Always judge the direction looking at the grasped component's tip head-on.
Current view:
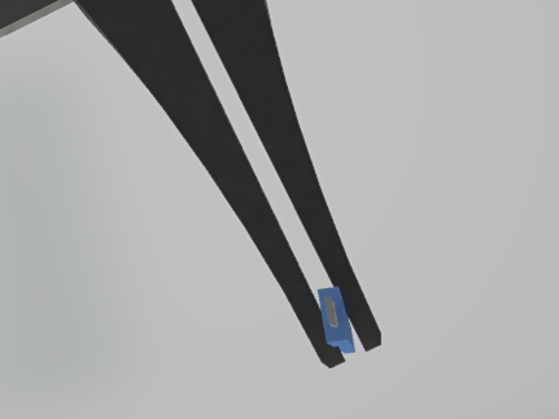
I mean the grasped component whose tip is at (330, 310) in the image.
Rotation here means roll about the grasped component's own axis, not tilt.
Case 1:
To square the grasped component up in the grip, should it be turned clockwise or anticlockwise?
Anticlockwise
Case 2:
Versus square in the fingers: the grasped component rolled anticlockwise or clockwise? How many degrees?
17 degrees clockwise
